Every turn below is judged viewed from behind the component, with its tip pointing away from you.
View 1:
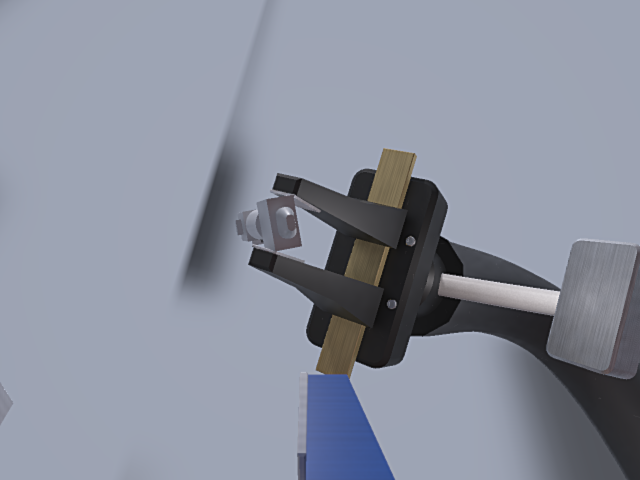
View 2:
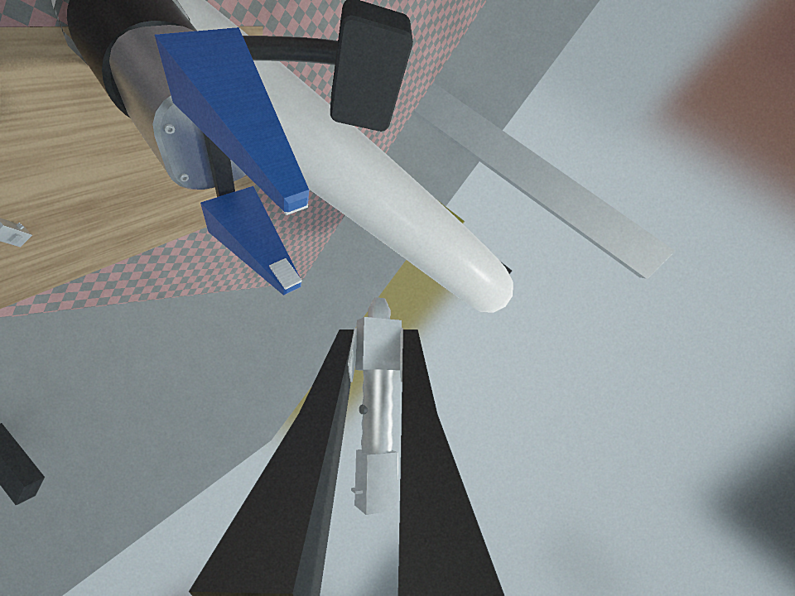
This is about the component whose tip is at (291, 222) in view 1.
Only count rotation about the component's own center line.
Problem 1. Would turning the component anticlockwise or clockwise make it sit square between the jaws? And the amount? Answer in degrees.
anticlockwise, 28 degrees
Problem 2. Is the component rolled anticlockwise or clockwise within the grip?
clockwise
